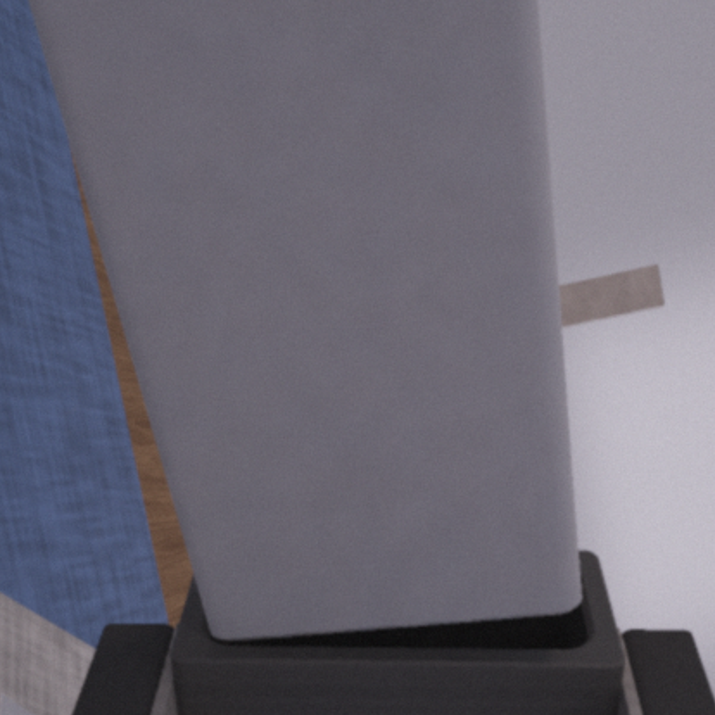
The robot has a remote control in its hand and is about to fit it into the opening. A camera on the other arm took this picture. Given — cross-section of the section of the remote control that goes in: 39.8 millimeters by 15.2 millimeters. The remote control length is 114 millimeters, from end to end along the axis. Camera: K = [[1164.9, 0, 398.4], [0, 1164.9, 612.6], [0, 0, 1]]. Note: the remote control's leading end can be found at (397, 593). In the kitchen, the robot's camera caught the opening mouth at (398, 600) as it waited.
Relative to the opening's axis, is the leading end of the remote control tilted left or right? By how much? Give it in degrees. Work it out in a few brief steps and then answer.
Leading end at (397, 593)
50 mm back along its center line: (311, 111)
If it were straight, that would be at (402, 105)
The difference has a component of 90.5 px left
At about 11.6 px/mm, that's 90.5 / 11.6 = 7.8 mm
Its rear end leans asin(7.8 / 50) = 9° that way, so its leading end points right
Answer: 9° right

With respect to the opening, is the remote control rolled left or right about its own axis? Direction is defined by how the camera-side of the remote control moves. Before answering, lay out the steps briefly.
Across its leading end, its midline runs from (230, 607) to (570, 578)
Matched to the opening, that would run from (228, 613) to (569, 572)
So it's rolled about 4° left
Answer: Left

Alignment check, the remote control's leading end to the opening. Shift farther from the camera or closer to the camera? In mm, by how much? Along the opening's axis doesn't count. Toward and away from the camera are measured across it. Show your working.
Leading end at (397, 593), opening at (398, 600)
Gap along the axis ≈ 3.1 mm
Pushed straight in, it lands at (396, 616)
Its miss has a component of 16.6 px closer to the camera
Scale that way ≈ 4.93 px/mm
Offset = 16.6 / 4.93 = 3.4 mm
Answer: 3.4 mm farther

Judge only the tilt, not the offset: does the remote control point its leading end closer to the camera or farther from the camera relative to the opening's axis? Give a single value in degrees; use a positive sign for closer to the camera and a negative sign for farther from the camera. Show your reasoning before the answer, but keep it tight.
If it were straight, the remote control would be seen about 57° from end-on
It's seen about 58° from end-on
Its rear end leans 58 - 57 = 1° farther from the camera, so its leading end points closer to the camera
Answer: 1
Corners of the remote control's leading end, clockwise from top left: (241, 575), (567, 546), (573, 612), (218, 641)
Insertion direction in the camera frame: [-0.01, 0.83, 0.56]
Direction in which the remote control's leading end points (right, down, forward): [0.15, 0.82, 0.55]
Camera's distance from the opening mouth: 13.3 cm
